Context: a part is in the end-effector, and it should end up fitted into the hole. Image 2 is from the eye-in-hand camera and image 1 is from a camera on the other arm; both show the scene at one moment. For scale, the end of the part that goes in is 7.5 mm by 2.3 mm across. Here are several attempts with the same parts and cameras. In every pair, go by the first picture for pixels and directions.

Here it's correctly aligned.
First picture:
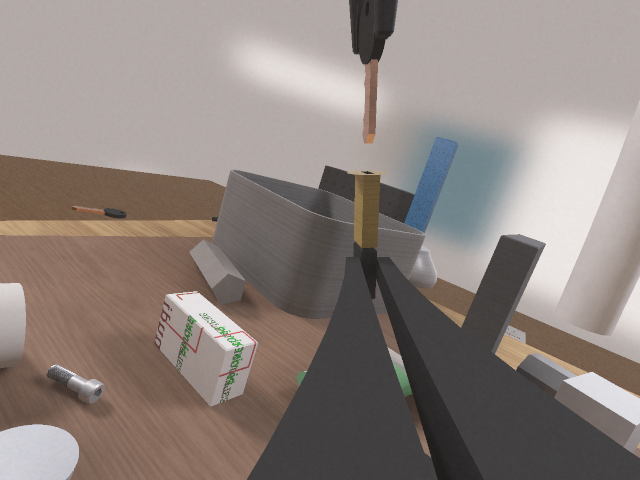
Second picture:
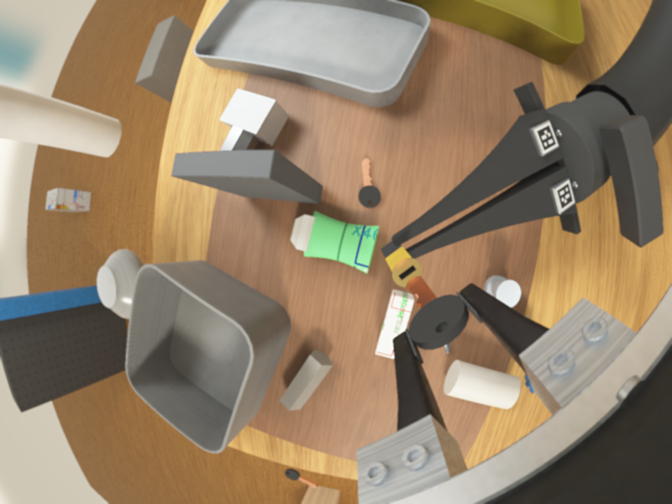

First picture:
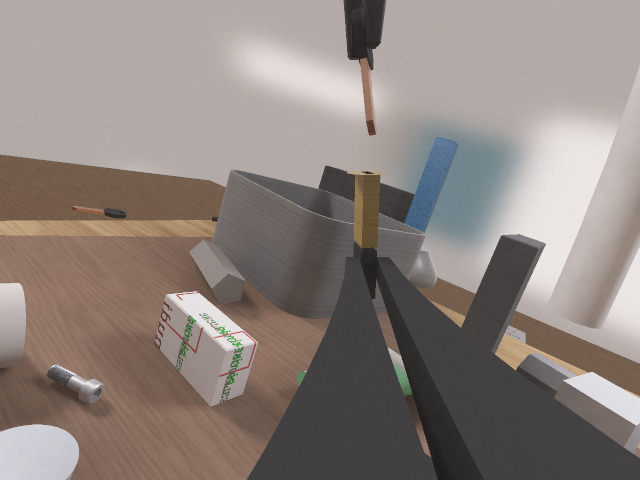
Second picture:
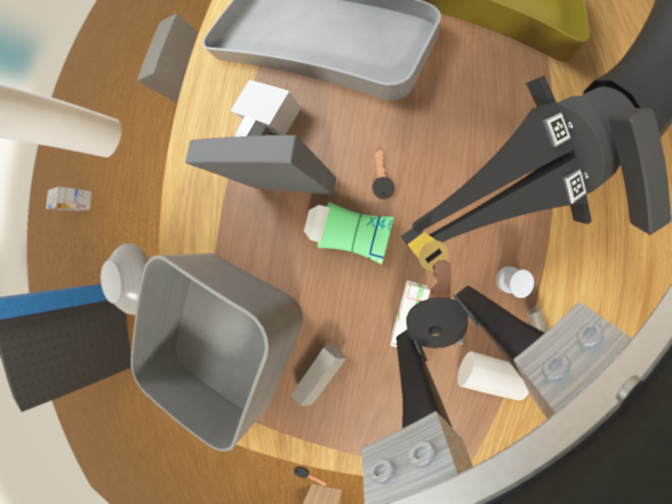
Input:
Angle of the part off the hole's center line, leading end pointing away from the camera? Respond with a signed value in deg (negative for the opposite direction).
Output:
-24
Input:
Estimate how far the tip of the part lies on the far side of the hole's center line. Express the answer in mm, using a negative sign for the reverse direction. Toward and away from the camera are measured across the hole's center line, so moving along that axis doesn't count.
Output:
0.3
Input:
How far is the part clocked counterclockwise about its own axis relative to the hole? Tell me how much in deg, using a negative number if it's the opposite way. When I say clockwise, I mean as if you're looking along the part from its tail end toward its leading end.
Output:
-26
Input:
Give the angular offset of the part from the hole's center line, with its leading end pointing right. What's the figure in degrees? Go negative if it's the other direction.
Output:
7

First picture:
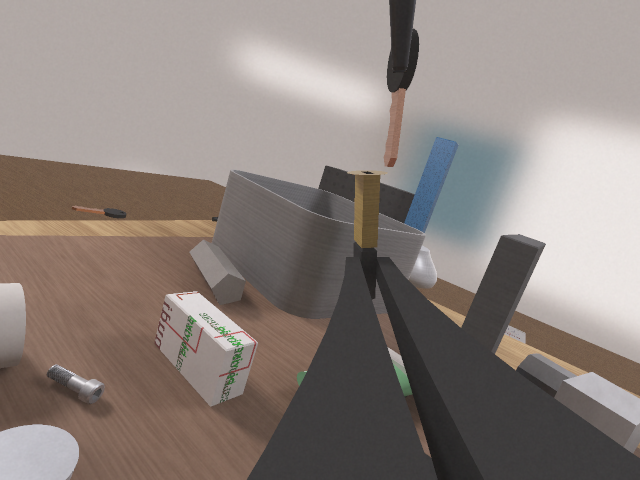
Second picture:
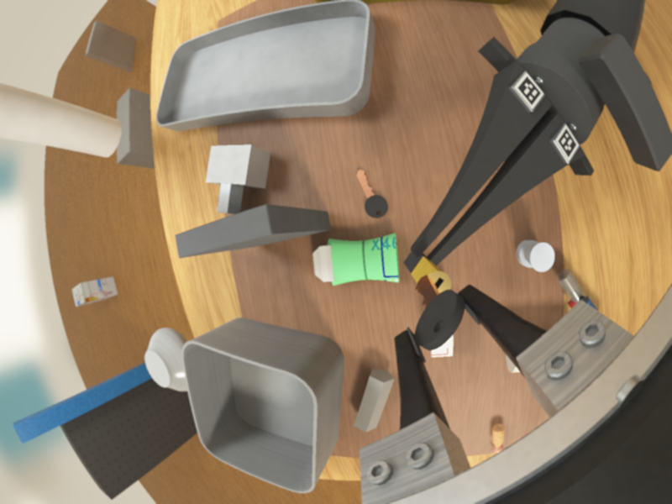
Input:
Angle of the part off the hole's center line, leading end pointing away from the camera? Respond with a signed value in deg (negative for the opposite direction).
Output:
-4
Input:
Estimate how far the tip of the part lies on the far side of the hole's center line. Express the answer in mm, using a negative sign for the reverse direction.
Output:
3.5
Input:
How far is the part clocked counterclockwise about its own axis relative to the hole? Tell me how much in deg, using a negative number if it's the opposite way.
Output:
-1
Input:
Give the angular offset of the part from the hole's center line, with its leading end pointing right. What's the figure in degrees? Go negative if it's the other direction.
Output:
-4

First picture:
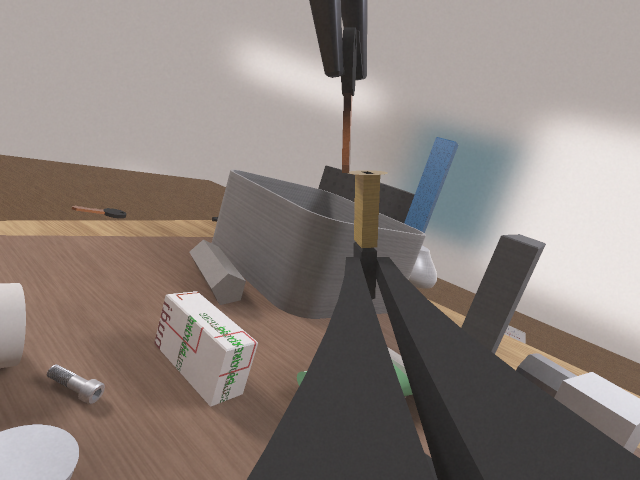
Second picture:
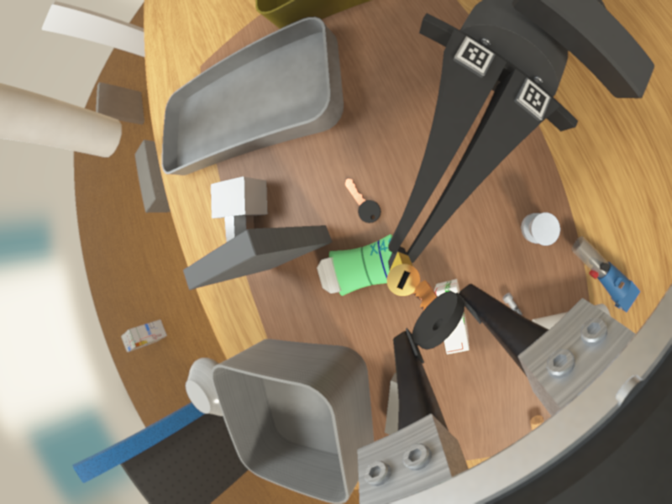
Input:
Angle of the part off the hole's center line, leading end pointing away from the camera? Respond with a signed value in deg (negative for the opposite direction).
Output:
3
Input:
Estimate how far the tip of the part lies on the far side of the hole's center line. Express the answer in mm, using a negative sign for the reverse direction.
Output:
-1.8
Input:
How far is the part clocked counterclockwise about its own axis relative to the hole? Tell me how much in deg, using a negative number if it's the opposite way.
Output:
-17
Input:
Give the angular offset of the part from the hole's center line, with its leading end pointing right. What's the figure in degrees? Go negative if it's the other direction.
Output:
-1

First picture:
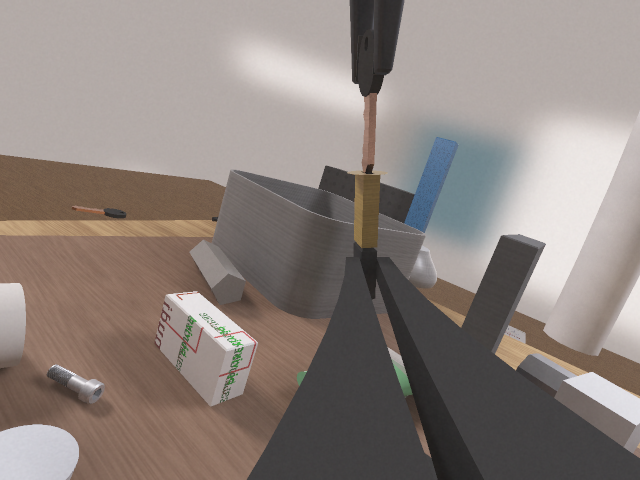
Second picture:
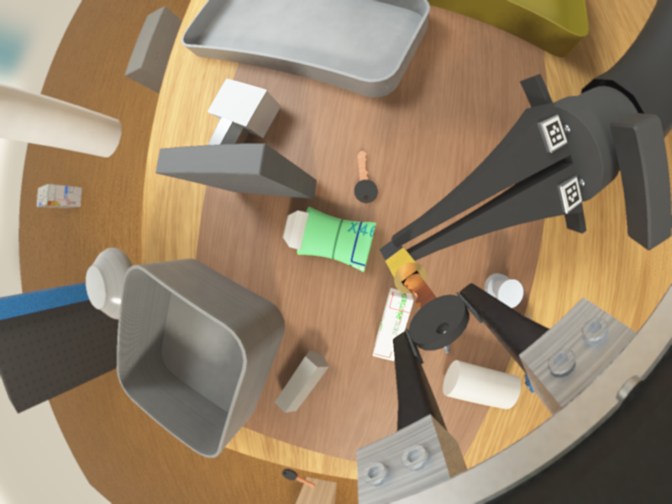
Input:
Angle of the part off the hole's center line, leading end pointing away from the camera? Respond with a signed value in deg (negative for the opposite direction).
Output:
0
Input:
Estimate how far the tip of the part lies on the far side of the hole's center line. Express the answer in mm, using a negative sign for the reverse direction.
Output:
0.0
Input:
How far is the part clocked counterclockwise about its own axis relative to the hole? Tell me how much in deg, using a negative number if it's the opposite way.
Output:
0
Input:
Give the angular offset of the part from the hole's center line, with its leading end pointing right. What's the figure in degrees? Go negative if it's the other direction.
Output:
0

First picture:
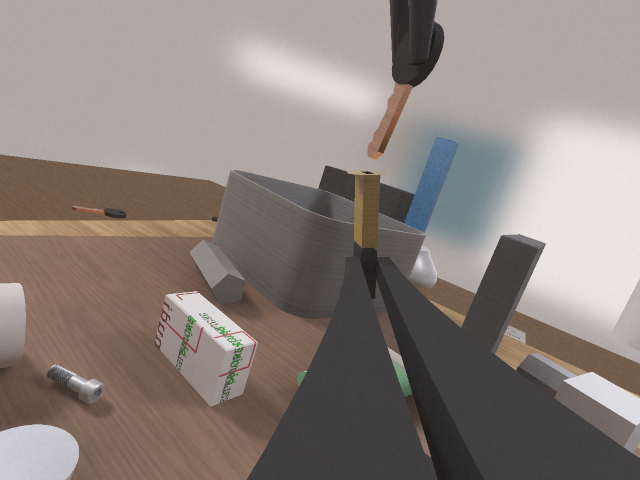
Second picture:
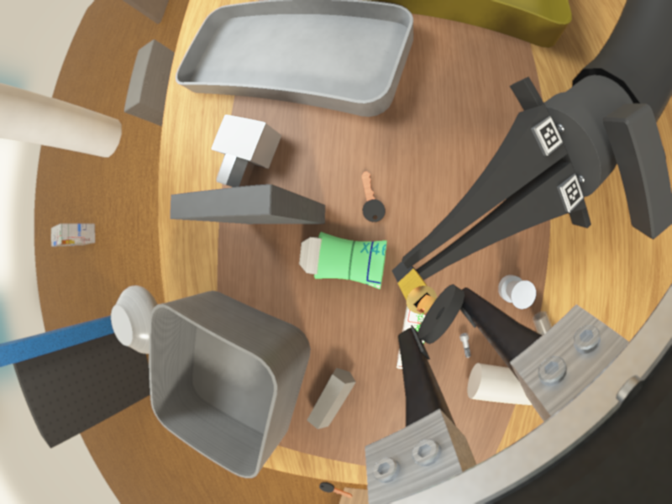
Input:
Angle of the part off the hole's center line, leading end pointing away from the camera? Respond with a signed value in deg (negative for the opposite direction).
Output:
4
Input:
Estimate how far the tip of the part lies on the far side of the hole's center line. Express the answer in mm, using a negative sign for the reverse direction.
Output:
0.7
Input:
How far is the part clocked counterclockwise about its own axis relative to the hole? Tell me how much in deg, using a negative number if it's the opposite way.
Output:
12
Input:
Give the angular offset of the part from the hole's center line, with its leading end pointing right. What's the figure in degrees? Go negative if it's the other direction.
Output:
-22
